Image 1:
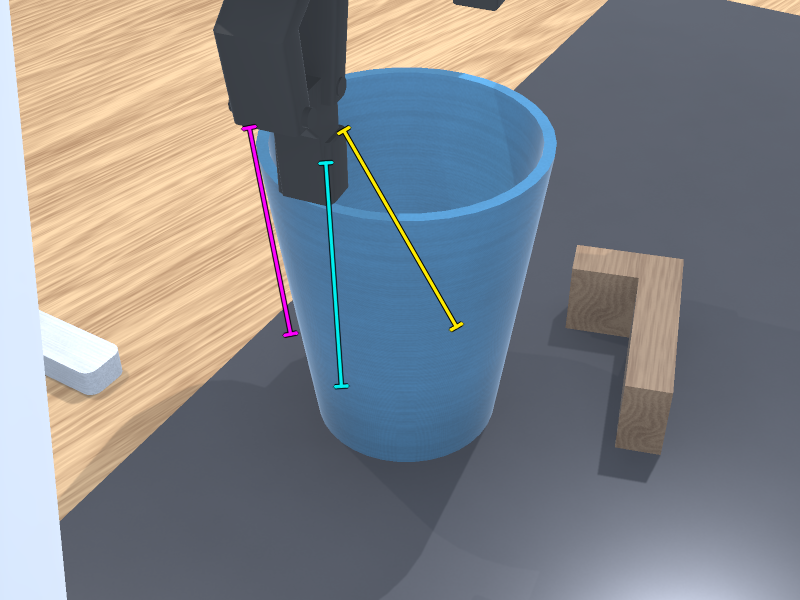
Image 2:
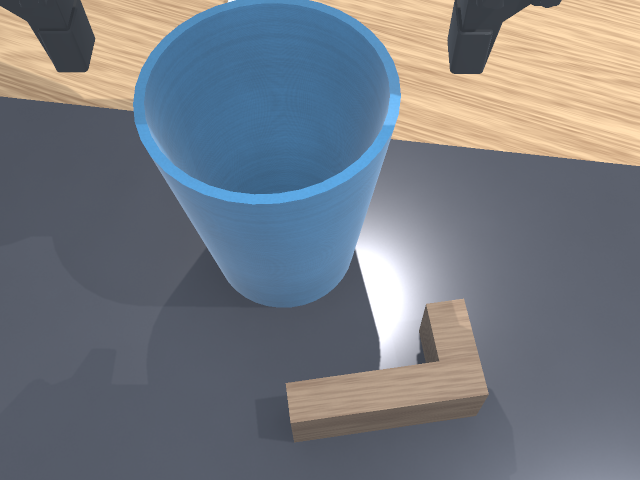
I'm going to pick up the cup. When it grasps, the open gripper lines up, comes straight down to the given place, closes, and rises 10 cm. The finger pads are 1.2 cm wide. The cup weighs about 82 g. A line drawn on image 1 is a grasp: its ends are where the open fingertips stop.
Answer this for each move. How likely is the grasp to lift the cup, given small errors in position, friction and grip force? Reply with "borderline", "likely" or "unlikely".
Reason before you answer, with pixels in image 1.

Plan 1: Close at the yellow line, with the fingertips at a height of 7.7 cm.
Open fingertips: (343, 130) and (456, 326)
Way in: clear.
The fingers overlap it by 2.6 cm from their tips.
Width at the pads: 8.2 cm
Once gripped, the pads press on it head-on.
Weight: about 82 g
Center of mass: (406, 285), 0.5 cm horizontally from the middle of where it's gripped
The pads can hold that.
Answer: likely
